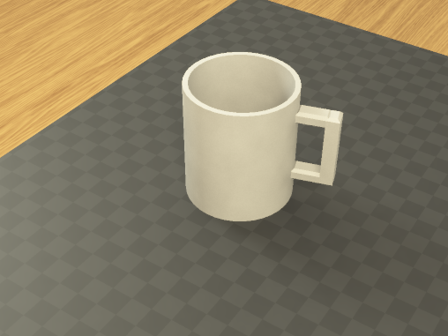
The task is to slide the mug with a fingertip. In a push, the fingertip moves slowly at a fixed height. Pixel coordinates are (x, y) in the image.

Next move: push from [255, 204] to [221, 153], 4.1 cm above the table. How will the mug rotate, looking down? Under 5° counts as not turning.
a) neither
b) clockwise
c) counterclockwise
b
